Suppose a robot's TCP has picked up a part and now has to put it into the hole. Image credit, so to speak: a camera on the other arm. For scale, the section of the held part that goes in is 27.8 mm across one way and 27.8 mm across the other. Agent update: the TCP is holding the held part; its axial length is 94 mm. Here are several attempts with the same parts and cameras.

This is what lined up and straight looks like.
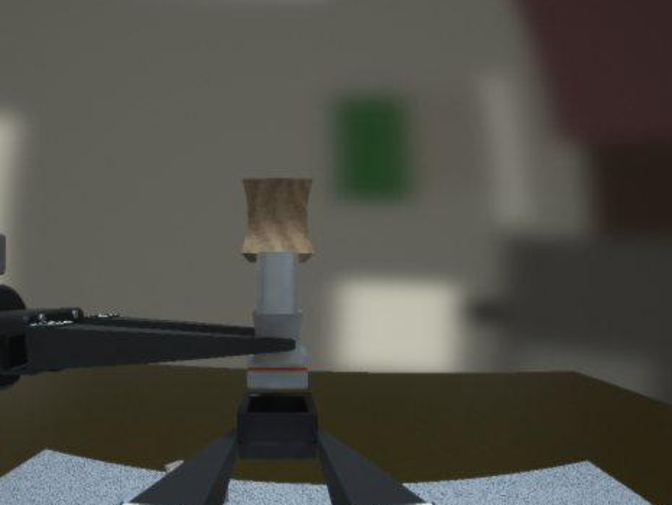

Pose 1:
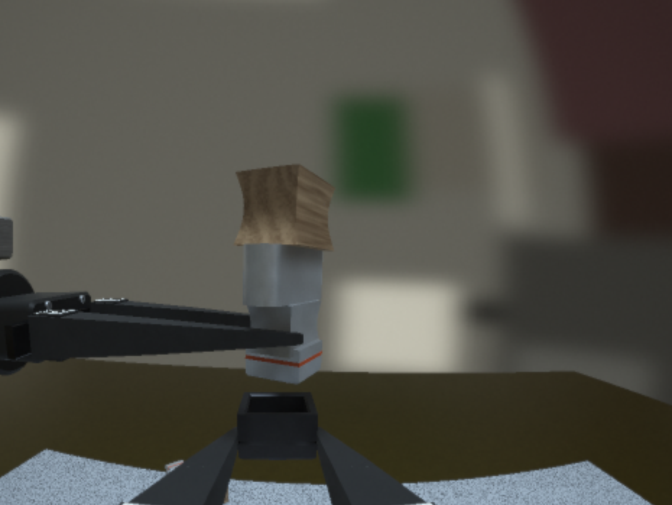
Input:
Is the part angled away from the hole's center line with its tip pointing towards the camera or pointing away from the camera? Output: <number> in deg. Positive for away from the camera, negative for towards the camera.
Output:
4
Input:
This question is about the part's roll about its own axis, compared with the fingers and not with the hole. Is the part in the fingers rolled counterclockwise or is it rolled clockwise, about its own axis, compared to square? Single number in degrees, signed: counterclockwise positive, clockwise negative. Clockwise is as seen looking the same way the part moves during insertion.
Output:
-25
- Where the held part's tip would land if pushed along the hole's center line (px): (284, 403)

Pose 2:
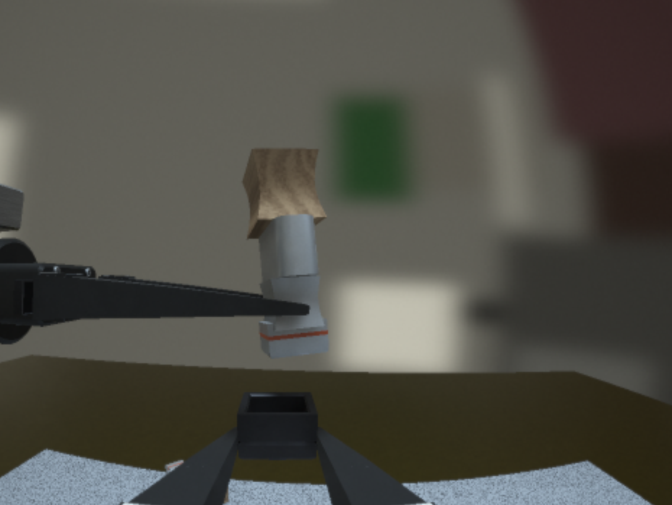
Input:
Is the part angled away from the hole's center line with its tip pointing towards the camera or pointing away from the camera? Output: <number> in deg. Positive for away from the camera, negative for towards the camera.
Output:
-1
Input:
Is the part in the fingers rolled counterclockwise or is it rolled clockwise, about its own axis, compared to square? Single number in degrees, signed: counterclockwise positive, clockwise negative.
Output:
11
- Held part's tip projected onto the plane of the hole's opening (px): (293, 402)

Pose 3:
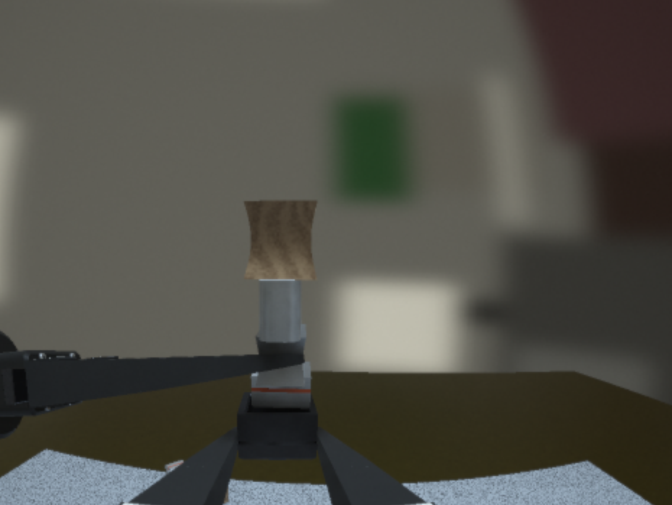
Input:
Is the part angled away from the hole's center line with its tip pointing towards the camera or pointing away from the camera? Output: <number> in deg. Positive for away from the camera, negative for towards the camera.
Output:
4
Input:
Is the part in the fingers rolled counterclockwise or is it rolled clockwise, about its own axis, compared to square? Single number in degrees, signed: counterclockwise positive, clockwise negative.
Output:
-8
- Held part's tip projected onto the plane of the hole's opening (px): (282, 401)

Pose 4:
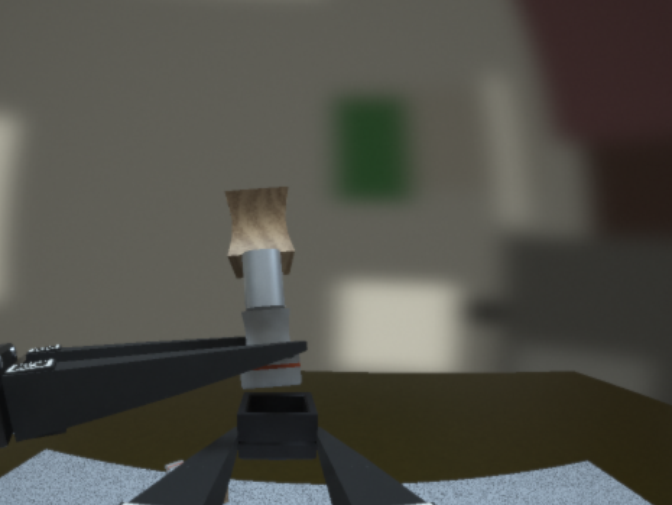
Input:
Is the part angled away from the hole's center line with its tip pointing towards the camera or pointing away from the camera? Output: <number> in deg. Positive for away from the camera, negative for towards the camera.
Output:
-11
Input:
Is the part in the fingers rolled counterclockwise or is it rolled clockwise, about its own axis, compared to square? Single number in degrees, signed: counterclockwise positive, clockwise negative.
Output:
-31
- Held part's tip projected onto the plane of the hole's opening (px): (271, 402)

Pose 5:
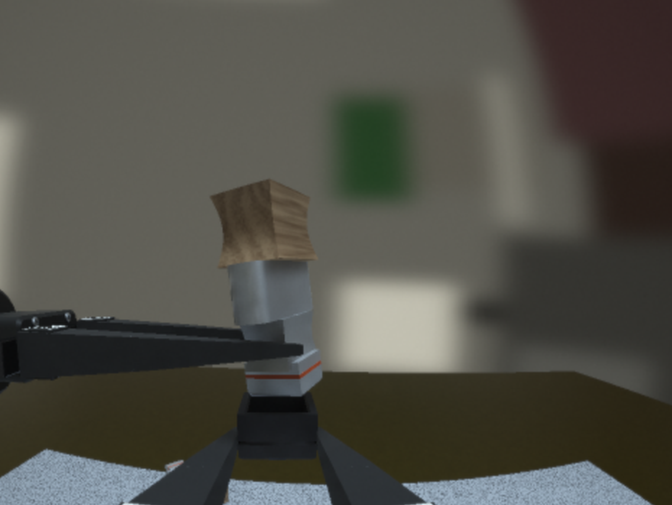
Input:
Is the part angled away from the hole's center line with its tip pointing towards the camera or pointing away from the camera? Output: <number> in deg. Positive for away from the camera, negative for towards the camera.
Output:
1
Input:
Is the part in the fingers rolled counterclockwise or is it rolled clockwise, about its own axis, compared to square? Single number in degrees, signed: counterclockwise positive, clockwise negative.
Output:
-30
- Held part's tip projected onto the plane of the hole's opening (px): (286, 404)

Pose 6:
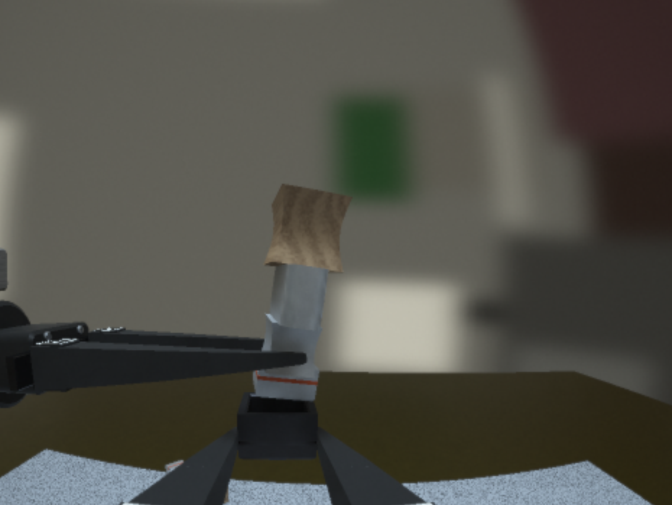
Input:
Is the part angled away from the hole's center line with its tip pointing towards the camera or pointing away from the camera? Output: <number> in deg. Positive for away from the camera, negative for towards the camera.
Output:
2
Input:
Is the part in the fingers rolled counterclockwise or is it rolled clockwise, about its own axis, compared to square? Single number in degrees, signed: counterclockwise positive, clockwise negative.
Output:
7
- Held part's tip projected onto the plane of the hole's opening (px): (281, 403)

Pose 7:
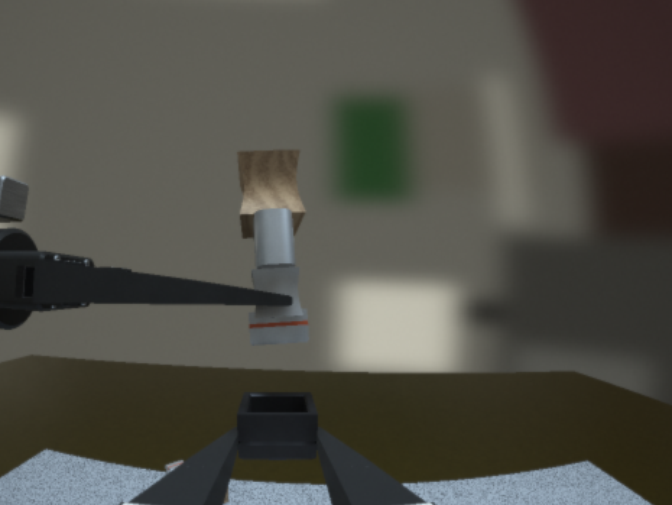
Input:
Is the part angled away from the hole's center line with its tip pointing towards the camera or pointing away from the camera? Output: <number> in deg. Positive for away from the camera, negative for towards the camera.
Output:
-5
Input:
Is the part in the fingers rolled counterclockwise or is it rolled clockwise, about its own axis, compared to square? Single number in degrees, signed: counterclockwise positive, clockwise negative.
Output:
4
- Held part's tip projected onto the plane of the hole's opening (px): (278, 398)
